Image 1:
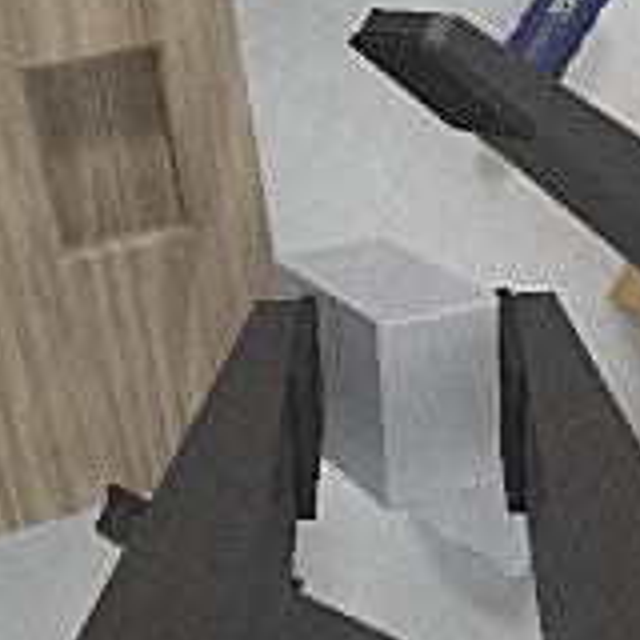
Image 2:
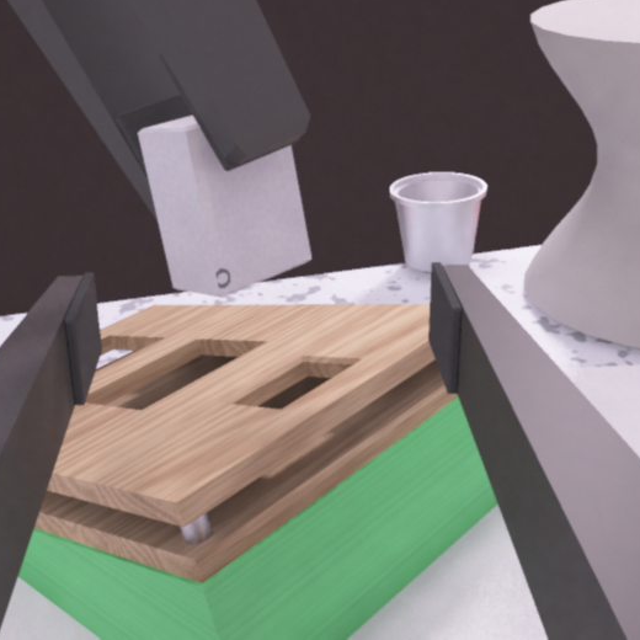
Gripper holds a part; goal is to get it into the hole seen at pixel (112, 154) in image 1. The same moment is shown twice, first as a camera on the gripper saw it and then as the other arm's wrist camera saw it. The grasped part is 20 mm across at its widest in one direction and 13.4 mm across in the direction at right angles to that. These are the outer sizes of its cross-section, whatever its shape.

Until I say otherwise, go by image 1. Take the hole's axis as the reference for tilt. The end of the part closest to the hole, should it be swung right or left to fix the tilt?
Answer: It should be swung right.

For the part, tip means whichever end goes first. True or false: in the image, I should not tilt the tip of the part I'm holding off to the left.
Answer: True

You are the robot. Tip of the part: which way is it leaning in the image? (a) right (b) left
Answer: b

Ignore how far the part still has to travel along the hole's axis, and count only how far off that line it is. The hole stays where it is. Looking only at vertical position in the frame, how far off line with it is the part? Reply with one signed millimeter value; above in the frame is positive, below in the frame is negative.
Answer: -16 mm

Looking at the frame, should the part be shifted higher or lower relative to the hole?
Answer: Higher

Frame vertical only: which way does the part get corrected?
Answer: Toward the top

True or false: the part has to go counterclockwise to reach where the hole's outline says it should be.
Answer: True.

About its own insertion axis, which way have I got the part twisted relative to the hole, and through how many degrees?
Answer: Clockwise, through 5 degrees.

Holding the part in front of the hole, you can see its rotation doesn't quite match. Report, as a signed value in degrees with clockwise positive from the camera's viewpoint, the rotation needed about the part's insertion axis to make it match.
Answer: -5 degrees

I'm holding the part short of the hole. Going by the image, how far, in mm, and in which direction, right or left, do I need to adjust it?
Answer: 18 mm, left

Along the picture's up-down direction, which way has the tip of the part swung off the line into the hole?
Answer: Downward

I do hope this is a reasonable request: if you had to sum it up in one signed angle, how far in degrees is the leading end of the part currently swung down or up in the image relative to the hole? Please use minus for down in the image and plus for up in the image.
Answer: -2°
